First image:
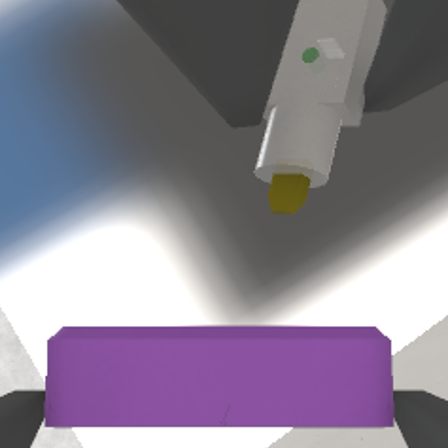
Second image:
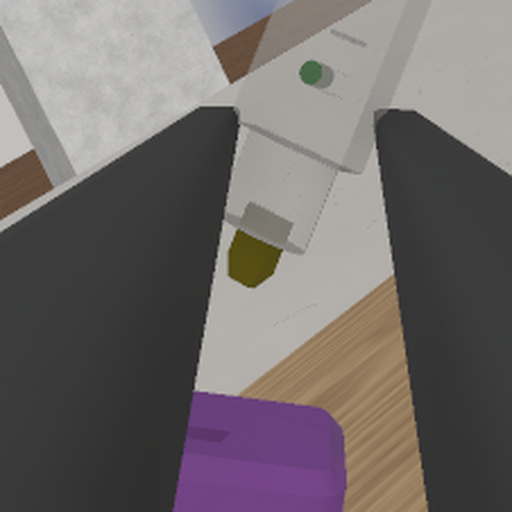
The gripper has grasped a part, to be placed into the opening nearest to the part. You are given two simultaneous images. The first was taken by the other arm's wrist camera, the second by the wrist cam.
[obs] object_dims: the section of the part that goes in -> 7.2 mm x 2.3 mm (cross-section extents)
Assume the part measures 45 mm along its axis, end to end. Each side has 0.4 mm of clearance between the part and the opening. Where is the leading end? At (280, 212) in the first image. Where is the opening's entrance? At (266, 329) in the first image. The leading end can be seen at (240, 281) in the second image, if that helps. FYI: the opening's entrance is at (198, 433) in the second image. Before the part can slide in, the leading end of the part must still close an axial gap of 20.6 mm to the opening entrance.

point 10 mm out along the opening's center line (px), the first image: (265, 270)
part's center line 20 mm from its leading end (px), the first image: (306, 113)
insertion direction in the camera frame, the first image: [0.00, 0.98, -0.20]
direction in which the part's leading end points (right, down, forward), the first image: [-0.25, 0.91, -0.32]
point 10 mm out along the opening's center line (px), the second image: (207, 362)
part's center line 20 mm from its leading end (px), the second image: (296, 143)
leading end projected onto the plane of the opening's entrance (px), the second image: (221, 427)
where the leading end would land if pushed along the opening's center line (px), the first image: (282, 331)
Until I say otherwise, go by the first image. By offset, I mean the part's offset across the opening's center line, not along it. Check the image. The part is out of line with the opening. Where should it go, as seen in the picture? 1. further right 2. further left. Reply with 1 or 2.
2
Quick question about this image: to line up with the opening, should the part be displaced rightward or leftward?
It should be displaced leftward.
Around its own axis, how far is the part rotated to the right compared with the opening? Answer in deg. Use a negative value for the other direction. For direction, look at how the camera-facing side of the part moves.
-30
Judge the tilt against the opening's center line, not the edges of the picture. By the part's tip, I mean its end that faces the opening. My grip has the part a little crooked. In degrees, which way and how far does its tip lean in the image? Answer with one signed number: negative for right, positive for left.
14°
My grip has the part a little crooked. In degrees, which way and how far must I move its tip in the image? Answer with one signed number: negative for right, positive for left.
-14°
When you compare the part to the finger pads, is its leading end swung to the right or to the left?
left
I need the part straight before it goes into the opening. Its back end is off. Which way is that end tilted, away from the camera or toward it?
Away from the camera.
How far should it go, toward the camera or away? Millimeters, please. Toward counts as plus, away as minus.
+2.6 mm
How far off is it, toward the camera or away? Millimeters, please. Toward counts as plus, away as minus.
-2.6 mm
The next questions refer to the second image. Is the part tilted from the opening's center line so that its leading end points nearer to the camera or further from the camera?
nearer
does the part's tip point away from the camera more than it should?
no
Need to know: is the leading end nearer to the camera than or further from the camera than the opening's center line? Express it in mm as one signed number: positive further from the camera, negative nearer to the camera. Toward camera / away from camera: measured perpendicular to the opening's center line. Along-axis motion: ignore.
2.4
